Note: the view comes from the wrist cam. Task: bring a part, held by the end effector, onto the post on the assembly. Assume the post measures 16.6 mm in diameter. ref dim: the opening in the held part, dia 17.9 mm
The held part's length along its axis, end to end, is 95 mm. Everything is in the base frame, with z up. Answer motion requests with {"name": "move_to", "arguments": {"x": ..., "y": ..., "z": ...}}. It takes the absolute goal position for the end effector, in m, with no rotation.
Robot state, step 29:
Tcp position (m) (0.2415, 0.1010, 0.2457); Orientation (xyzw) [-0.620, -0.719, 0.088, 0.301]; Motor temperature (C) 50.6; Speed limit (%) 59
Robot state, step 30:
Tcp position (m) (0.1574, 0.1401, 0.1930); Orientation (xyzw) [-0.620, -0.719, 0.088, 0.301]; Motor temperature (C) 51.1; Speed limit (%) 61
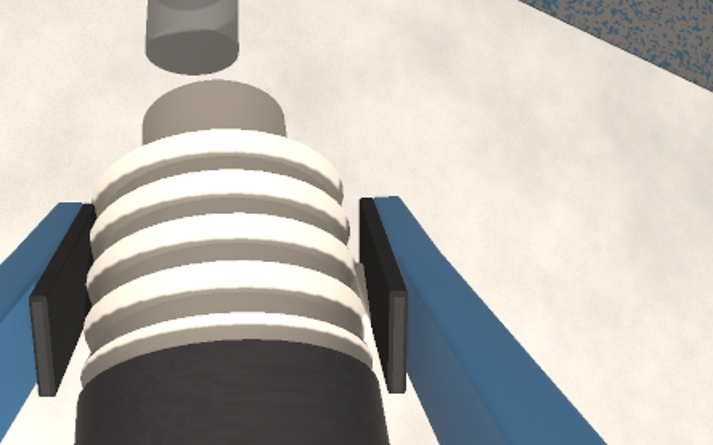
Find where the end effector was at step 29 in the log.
(0.2415, 0.1010, 0.2457)
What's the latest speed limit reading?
61%
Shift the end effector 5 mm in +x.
{"name": "move_to", "arguments": {"x": 0.1624, "y": 0.1401, "z": 0.1930}}
